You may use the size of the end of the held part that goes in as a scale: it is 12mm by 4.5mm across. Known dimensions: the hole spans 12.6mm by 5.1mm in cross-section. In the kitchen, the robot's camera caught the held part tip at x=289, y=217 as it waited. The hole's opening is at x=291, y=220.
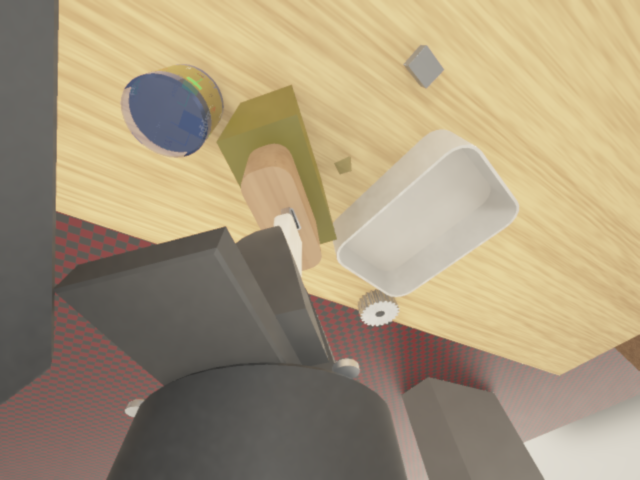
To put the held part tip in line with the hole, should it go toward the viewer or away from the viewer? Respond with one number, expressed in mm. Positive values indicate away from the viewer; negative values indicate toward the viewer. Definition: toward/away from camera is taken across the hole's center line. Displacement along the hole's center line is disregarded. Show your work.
Tip at x=289, y=217, hole at x=291, y=220
Gap along the axis ≈ 0.5 mm
Pushed straight in, it lands at x=289, y=217
Its miss has a component of 3.4 px toward the viewer
Scale that way ≈ 1.63 px/mm
Offset = 3.4 / 1.63 = 2.1 mm
Answer: +2.1

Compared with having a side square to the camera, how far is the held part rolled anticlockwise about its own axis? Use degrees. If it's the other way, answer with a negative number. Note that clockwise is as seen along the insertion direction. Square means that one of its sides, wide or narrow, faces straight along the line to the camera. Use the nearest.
+22

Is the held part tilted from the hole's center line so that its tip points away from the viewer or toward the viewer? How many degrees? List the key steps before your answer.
Tip at x=289, y=217
20 mm back along its center line: x=287, y=240
If it were straight, that would be at x=289, y=241
The difference has a component of 1.4 px toward the viewer
At about 1.75 px/mm, that's 1.4 / 1.75 = 0.8 mm
Its tail end leans asin(0.8 / 20) = 2° that way, so its tip points away from the viewer
Answer: 2° away

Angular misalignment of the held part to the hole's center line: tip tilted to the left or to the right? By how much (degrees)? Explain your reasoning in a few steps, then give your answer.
Tip at x=289, y=217
20 mm back along its center line: x=287, y=240
If it were straight, that would be at x=289, y=241
The difference has a component of 2.3 px to the left
At about 2.23 px/mm, that's 2.3 / 2.23 = 1.0 mm
Its tail end leans asin(1.0 / 20) = 3° that way, so its tip points to the right
Answer: 3° right

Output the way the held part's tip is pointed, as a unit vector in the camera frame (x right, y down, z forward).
[-0.05, -0.56, 0.83]

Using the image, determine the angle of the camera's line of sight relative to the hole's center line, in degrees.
34

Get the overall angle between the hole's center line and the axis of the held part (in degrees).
4
